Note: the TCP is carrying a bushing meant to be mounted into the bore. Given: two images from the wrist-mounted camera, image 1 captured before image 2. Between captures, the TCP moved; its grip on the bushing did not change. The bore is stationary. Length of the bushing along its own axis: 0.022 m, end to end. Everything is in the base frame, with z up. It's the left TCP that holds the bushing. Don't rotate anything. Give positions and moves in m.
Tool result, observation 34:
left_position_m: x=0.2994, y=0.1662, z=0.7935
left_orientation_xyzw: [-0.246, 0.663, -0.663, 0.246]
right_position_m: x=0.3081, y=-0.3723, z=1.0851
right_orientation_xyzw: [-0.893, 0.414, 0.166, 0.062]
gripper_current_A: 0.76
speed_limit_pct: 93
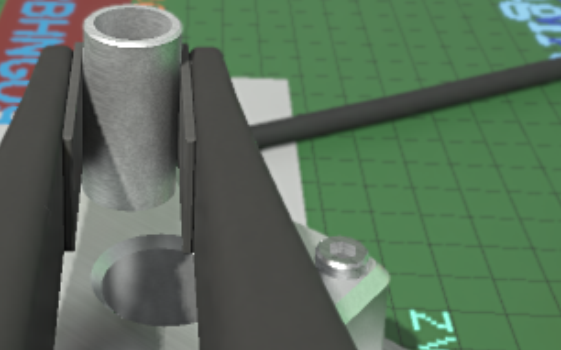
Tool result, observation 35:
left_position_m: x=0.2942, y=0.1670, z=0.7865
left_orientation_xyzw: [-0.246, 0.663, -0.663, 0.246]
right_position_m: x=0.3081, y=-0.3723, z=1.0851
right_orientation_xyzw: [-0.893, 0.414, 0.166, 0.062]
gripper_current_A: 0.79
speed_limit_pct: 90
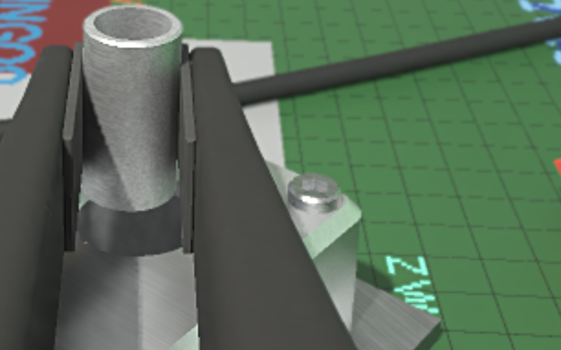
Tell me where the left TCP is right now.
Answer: x=0.2942, y=0.1670, z=0.7865
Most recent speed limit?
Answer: 90%
